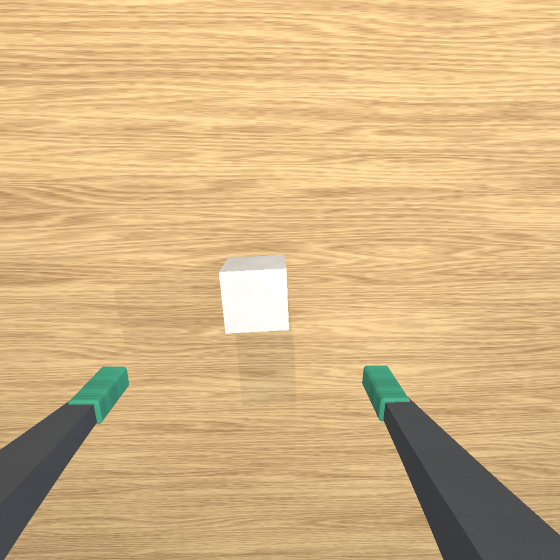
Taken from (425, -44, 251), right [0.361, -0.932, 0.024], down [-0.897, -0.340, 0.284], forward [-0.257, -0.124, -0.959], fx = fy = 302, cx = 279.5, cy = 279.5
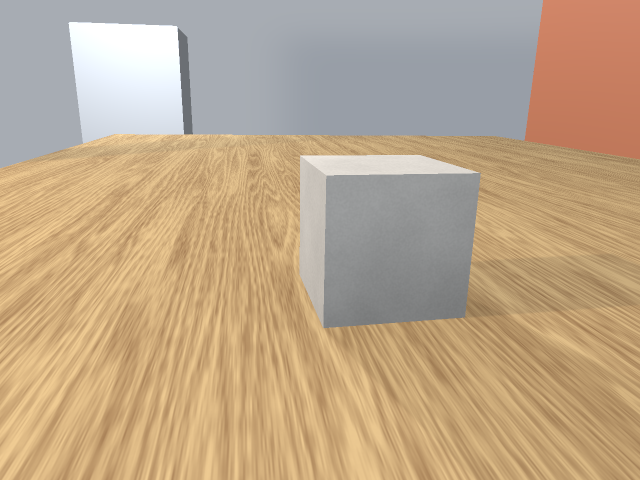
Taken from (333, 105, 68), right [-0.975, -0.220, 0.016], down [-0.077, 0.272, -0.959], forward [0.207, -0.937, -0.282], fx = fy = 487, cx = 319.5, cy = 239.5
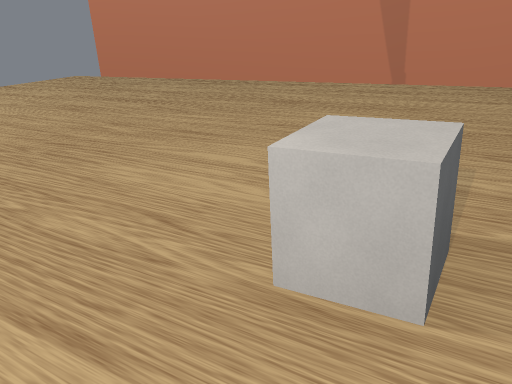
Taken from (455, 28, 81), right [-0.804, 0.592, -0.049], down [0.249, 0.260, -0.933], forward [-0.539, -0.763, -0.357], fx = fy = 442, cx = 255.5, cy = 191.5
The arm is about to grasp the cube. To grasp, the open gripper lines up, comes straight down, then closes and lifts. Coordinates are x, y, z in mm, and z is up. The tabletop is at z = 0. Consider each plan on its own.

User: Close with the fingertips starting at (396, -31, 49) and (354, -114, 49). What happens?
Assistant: The fingers miss it, and close on air.

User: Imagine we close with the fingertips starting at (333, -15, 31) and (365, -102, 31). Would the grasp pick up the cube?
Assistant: Yes
